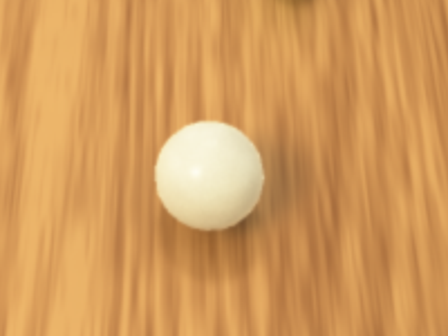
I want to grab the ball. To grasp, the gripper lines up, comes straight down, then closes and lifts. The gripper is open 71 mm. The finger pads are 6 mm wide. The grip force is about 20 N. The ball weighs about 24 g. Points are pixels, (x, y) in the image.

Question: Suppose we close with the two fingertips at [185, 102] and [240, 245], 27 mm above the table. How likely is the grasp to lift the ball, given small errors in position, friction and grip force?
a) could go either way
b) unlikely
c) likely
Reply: a
